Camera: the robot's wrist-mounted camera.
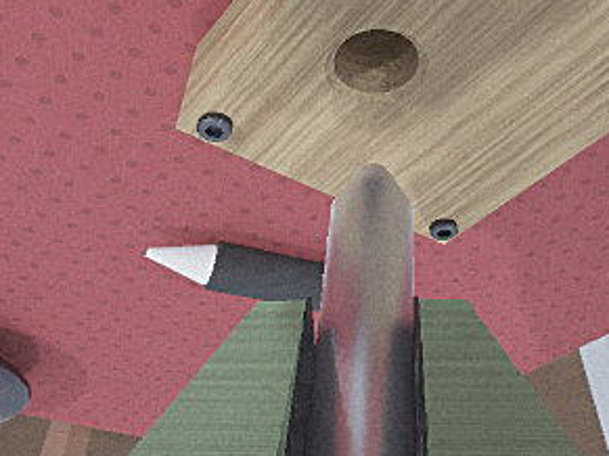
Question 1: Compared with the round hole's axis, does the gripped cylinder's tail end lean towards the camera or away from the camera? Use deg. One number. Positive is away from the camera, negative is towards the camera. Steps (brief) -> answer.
If it were straight, the gripped cylinder would be seen about 52° from end-on
It's seen about 49° from end-on
Its tail end leans 52 - 49 = 3° towards the camera, so its leading end points away from the camera
Final answer: -3
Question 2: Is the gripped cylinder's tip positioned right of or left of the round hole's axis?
Left
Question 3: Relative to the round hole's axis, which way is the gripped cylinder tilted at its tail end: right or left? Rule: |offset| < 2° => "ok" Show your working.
Leading end at (373, 173)
30 mm back along its center line: (366, 329)
If it were straight, that would be at (383, 334)
The difference has a component of 16.3 px left
At about 6.77 px/mm, that's 16.3 / 6.77 = 2.4 mm
Its tail end leans asin(2.4 / 30) = 5° that way, so its leading end points right
Final answer: Left
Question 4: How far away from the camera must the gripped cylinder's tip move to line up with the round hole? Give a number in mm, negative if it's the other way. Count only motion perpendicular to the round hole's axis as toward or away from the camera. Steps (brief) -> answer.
Leading end at (373, 173), round hole at (377, 68)
Gap along the axis ≈ 11.3 mm
Pushed straight in, it lands at (371, 128)
Its miss has a component of 59.1 px away from the camera
Scale that way ≈ 3.72 px/mm
Offset = 59.1 / 3.72 = 15.9 mm
Final answer: -15.9
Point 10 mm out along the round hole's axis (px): (379, 108)
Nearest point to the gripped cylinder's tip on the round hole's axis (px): (380, 113)
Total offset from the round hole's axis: 16.0 mm
